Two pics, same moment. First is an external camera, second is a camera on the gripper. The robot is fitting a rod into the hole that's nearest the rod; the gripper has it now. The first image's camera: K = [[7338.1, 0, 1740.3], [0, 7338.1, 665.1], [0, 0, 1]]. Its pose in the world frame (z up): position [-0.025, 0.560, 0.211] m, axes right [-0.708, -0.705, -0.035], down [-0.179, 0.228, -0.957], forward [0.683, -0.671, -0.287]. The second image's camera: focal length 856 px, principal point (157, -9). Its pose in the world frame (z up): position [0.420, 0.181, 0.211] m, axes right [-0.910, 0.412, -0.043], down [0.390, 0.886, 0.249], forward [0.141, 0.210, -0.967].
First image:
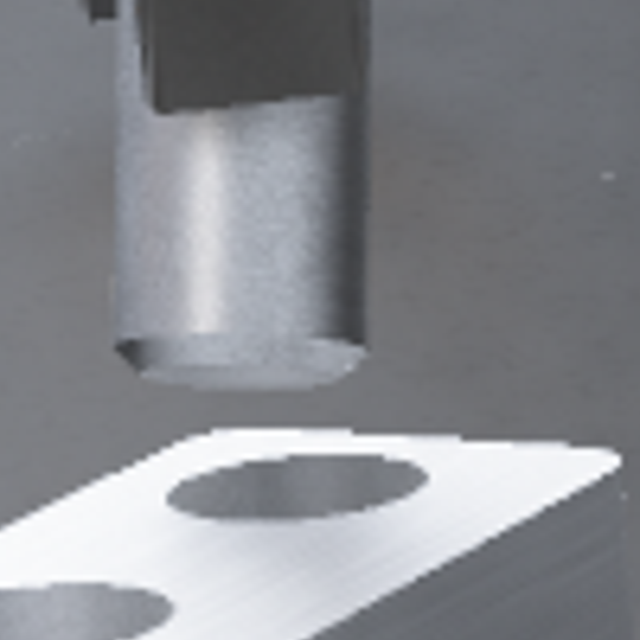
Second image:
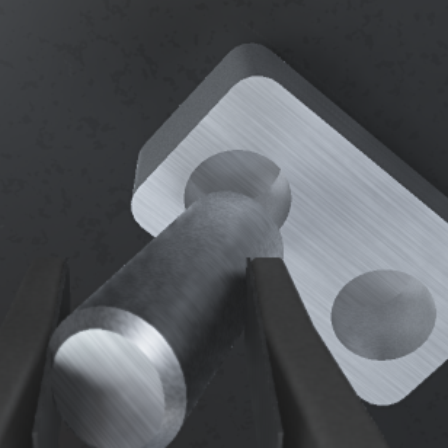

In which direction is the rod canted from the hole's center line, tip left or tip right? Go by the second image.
right
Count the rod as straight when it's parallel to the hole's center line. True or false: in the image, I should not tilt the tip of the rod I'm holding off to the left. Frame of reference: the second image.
False
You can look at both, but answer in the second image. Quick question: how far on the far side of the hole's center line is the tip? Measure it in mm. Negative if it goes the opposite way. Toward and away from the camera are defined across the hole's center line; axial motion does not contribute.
3.2
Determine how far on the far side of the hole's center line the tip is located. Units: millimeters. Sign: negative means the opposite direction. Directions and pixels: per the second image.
3.2
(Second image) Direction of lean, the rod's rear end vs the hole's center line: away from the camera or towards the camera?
towards
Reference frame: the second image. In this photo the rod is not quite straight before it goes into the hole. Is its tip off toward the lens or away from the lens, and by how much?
Away from the lens, 11.6°
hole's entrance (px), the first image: (297, 487)
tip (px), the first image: (240, 376)
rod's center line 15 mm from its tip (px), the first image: (242, 182)
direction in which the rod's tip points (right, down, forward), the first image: [0.00, 1.00, -0.09]
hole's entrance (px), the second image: (237, 199)
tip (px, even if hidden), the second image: (233, 240)
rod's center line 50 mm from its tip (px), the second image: (115, 379)
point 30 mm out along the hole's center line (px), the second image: (246, 294)
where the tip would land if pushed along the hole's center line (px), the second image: (231, 215)
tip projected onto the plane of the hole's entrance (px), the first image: (251, 489)
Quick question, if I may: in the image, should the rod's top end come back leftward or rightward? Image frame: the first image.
It should come back 6.1° leftward.
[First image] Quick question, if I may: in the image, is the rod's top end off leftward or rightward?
It is off 6.1° rightward.
